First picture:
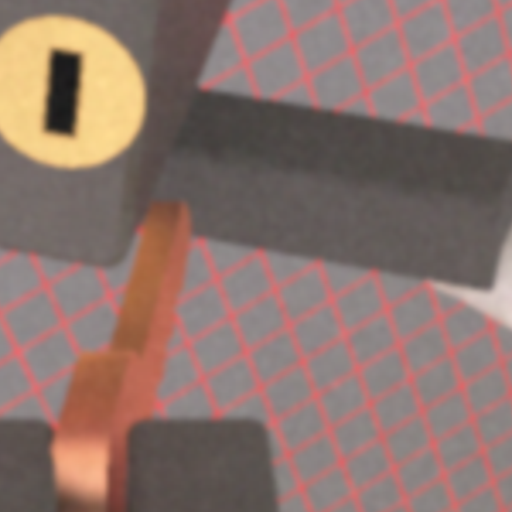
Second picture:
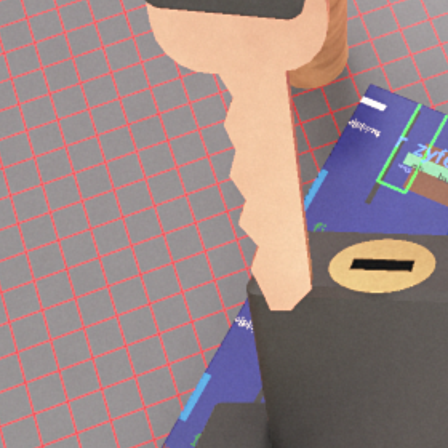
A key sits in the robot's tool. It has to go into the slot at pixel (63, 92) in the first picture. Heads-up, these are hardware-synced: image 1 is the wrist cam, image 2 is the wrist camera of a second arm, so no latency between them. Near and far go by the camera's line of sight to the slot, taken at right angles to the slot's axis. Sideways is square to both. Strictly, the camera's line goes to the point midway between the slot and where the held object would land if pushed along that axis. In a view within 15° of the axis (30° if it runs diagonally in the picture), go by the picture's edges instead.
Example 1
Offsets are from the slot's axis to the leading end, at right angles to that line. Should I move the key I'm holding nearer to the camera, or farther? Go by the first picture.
I should move it nearer.
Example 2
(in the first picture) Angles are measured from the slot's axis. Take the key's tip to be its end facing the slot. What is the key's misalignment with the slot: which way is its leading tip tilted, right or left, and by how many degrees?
Left, 3 degrees
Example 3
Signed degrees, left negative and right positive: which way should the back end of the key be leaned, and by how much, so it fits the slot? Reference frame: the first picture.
-3°
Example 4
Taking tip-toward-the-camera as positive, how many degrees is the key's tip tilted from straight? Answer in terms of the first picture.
-2 degrees
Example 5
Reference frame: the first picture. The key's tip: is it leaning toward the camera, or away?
away
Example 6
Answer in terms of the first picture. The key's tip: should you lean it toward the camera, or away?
toward
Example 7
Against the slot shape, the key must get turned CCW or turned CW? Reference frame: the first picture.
CW
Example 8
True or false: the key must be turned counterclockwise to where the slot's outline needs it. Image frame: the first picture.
False
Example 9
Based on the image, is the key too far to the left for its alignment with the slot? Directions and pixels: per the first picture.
No
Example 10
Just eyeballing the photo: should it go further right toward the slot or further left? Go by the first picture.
It should go further left.
